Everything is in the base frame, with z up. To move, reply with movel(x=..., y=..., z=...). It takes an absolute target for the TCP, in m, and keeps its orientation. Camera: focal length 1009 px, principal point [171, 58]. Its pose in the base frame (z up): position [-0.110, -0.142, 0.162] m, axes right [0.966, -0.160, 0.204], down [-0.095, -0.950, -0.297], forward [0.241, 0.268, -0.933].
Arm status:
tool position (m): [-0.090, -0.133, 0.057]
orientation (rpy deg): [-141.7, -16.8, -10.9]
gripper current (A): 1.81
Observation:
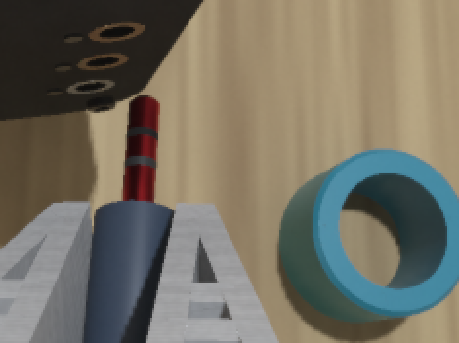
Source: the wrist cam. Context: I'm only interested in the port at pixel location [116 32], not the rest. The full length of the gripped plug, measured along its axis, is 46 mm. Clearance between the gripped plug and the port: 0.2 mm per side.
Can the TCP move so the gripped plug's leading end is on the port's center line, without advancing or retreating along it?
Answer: movel(x=-0.093, y=-0.133, z=0.062)
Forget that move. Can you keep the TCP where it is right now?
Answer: movel(x=-0.090, y=-0.133, z=0.057)
